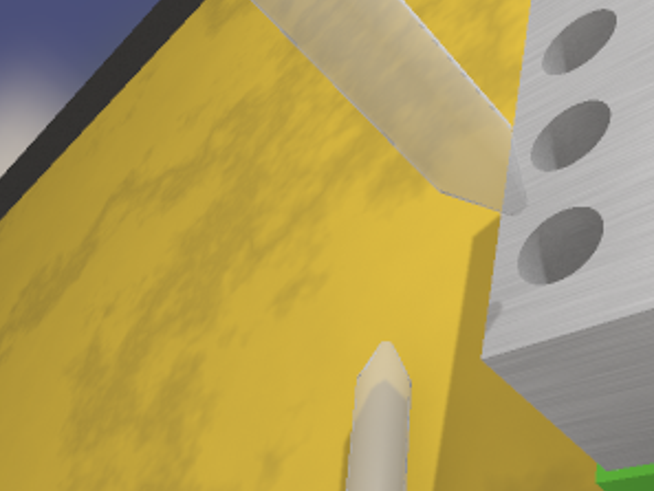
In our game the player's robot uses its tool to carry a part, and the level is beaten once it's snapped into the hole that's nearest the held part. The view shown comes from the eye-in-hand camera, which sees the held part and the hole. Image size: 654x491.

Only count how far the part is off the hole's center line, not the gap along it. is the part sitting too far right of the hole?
no

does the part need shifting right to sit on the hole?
yes

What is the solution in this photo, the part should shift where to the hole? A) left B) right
B
